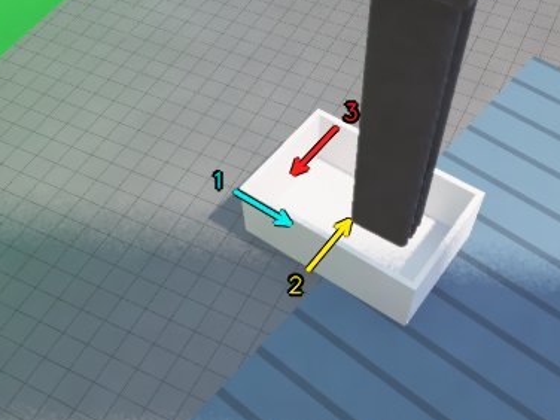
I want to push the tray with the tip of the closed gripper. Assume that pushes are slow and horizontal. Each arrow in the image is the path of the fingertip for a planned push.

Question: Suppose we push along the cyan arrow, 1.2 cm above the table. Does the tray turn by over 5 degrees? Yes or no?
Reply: Yes
